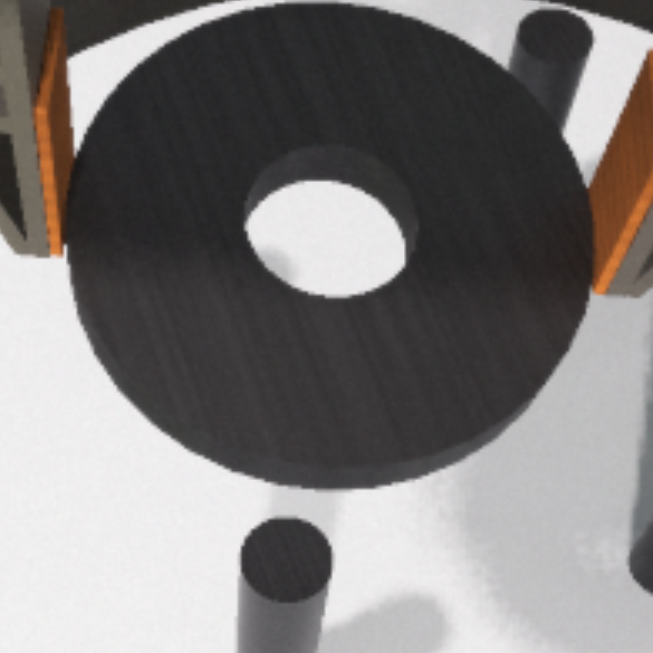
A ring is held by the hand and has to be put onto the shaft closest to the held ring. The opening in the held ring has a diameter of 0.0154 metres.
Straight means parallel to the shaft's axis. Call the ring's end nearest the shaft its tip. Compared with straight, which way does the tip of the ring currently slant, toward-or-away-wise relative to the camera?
Away from the camera
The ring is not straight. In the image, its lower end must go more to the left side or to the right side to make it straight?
right
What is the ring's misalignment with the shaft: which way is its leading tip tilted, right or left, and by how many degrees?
Left, 4.0 degrees
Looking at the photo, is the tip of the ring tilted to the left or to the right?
To the left.
